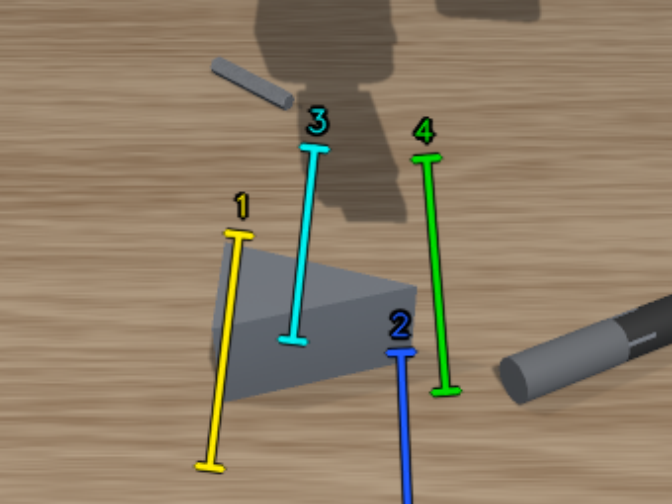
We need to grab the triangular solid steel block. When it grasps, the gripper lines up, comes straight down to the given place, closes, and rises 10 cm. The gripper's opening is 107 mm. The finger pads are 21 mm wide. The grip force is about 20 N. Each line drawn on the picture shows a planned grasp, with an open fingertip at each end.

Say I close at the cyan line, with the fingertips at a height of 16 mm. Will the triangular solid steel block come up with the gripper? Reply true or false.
false
